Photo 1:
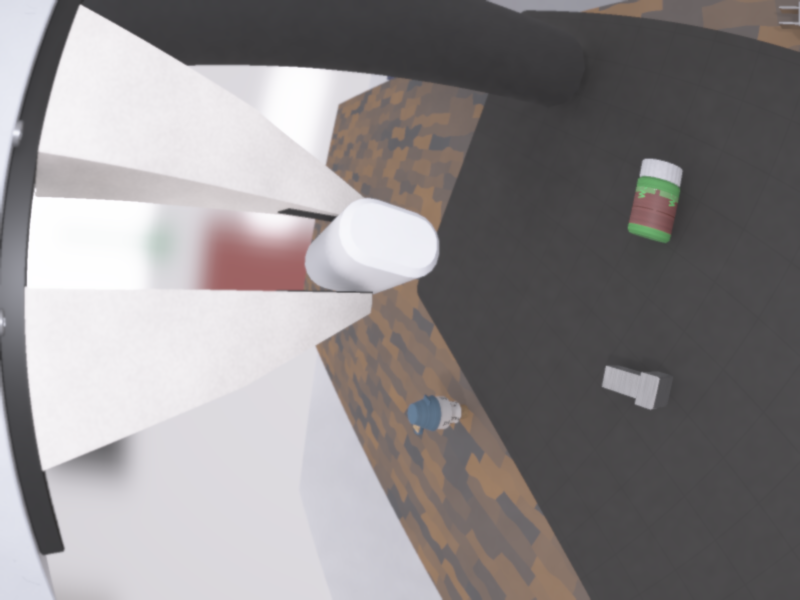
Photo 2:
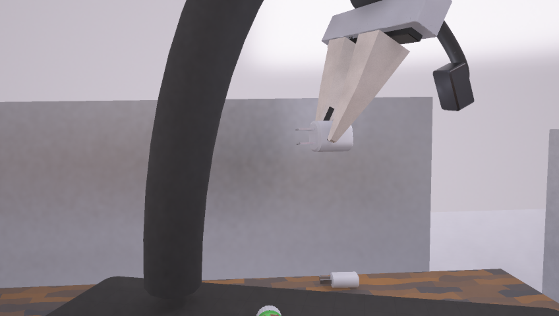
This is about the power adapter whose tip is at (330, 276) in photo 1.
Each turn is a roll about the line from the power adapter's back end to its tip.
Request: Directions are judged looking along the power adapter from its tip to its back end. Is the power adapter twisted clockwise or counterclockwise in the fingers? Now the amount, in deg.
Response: Counterclockwise, 13°
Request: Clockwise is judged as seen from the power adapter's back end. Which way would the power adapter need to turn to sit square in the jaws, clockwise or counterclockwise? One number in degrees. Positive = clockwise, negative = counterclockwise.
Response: -13
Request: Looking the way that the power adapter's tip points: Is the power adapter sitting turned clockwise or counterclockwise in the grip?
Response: Clockwise
